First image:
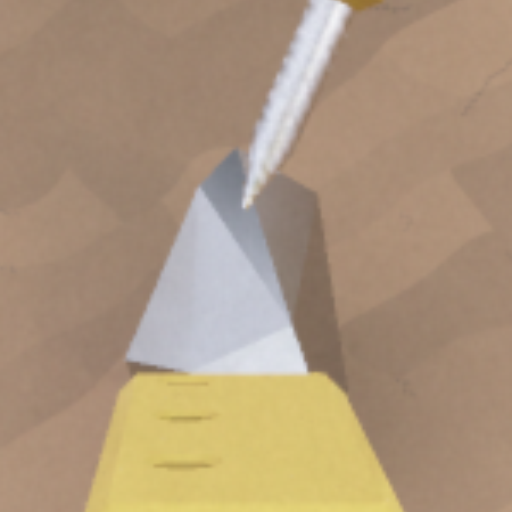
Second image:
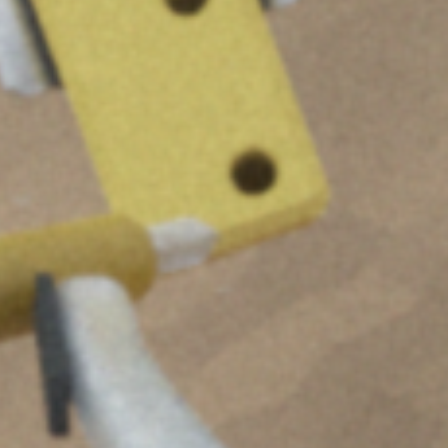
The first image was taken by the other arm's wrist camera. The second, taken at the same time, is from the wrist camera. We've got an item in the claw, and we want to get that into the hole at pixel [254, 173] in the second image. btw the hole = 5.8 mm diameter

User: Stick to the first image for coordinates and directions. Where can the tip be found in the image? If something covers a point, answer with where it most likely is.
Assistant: x=244, y=208

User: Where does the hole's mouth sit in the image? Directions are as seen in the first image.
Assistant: x=187, y=379

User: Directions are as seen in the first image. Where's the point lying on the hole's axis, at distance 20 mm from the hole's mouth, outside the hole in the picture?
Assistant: x=186, y=196

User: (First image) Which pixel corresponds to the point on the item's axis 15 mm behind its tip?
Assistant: x=299, y=81

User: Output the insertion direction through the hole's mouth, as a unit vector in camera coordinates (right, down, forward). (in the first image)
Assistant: [0.00, 0.97, 0.26]

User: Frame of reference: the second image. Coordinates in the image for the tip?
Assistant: x=218, y=234

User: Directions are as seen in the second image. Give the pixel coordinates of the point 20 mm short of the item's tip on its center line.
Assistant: x=141, y=253

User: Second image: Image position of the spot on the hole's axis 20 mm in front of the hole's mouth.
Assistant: x=253, y=161

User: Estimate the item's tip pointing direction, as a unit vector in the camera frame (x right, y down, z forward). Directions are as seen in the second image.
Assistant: [0.53, -0.09, 0.84]

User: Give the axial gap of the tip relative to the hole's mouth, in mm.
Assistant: 18

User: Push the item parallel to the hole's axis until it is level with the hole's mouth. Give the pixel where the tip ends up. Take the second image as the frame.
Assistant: x=221, y=240

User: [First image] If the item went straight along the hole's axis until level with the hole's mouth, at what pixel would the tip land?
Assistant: x=244, y=371

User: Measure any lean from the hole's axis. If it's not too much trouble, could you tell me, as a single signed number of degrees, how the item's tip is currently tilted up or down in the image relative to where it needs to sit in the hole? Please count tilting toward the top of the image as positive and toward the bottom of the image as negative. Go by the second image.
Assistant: +8°

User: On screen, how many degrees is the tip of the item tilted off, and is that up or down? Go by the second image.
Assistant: 8°, up

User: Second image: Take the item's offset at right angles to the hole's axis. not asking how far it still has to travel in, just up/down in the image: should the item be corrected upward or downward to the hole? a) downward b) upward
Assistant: b

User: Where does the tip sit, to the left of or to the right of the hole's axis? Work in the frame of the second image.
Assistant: left

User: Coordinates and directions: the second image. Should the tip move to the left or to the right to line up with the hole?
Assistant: right

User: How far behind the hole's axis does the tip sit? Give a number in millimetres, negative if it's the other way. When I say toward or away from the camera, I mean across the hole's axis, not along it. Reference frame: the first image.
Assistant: +6

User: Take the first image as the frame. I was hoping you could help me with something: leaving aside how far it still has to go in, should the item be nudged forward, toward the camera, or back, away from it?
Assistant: forward
